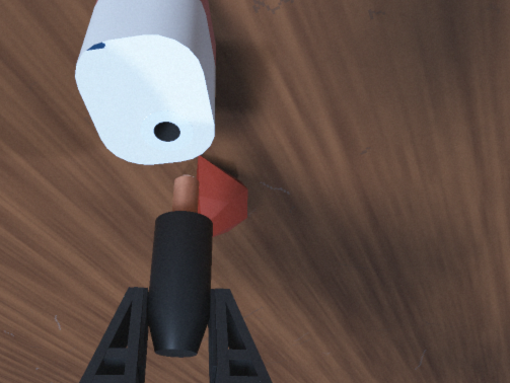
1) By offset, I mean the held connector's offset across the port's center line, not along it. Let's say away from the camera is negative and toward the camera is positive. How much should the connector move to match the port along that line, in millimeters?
+5.4 mm

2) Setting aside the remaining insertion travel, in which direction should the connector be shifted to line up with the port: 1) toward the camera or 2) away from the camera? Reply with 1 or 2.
1

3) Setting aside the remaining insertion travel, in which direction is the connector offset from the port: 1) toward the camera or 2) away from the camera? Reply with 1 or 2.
2

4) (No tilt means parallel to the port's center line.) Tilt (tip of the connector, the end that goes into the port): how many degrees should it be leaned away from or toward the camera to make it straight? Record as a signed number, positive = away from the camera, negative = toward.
12°

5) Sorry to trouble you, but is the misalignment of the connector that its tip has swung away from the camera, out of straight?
No

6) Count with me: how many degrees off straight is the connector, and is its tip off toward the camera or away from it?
12 degrees, toward the camera.

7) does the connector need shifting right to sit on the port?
no
